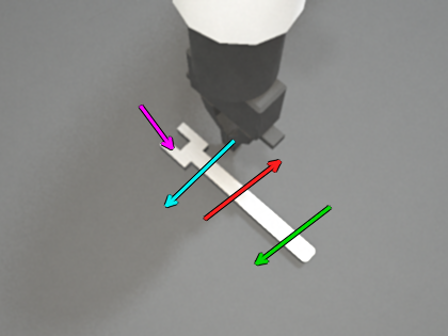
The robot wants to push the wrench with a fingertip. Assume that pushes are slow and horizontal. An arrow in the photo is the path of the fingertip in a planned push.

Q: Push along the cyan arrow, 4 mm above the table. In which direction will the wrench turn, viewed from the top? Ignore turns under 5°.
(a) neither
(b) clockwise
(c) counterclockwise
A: c
